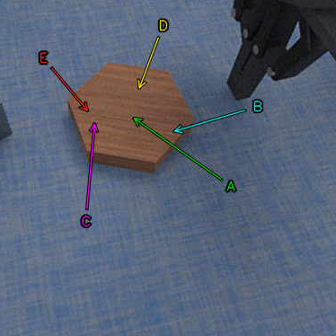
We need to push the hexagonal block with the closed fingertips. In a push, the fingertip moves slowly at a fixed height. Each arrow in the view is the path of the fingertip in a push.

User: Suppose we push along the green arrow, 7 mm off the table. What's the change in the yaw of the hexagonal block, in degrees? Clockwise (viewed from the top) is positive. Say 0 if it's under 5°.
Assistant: 0
